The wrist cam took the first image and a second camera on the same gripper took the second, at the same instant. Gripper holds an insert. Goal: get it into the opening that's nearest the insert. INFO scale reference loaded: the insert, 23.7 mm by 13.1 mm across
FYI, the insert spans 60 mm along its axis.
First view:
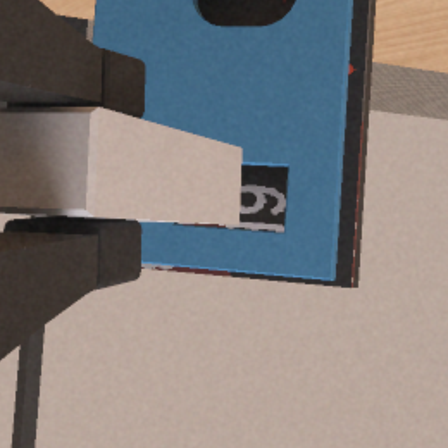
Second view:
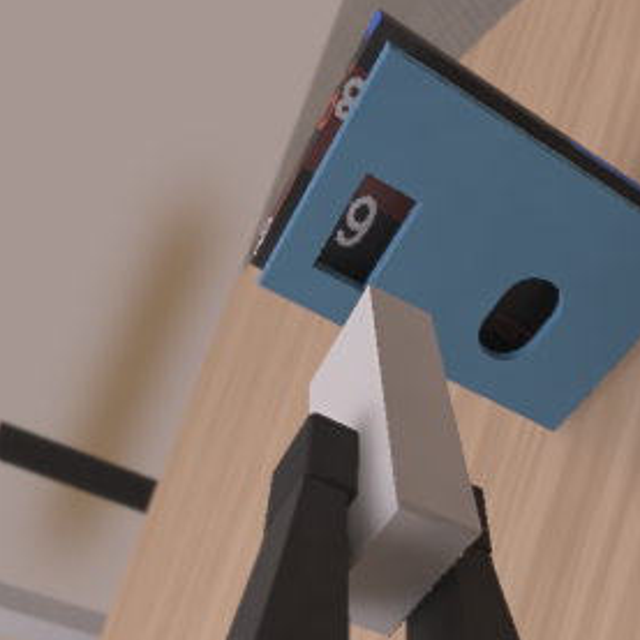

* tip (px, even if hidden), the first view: (176, 185)
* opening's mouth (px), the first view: (229, 195)
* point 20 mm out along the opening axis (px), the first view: (199, 189)
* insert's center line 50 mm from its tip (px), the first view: (45, 165)
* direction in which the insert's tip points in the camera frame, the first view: [0.40, 0.08, 0.92]
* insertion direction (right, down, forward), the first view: [0.39, 0.09, 0.92]
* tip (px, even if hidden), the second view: (368, 348)
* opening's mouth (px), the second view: (366, 235)
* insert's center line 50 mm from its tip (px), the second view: (387, 525)
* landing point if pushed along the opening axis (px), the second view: (356, 248)
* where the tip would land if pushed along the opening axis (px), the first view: (246, 198)

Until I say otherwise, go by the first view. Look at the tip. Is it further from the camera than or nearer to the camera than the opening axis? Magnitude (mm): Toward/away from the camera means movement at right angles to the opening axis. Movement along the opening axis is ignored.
nearer, 4 mm

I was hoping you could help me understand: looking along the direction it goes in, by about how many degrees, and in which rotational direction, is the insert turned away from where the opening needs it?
2° counterclockwise

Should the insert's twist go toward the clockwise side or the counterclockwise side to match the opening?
clockwise

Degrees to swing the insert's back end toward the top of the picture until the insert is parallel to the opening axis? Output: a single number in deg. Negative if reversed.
1
